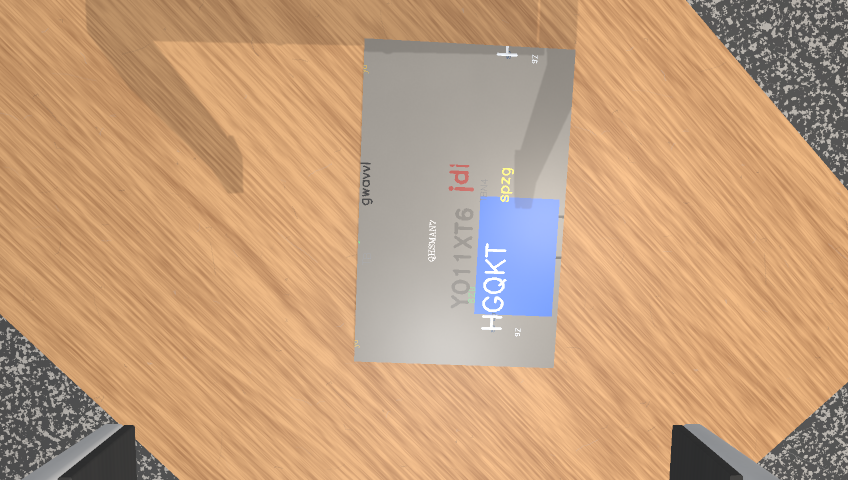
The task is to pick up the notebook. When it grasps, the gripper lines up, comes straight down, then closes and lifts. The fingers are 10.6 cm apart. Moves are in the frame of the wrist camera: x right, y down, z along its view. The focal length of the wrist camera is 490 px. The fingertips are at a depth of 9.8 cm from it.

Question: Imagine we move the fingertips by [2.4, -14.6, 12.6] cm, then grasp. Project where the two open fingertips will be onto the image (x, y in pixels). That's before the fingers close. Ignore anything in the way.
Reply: [351, 13] and [583, 19]

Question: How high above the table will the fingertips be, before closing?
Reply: 0.5 cm

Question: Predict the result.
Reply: The fingers miss it, and close on air.

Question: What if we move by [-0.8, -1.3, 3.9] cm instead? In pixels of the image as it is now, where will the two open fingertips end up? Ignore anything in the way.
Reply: [191, 349] and [572, 350]
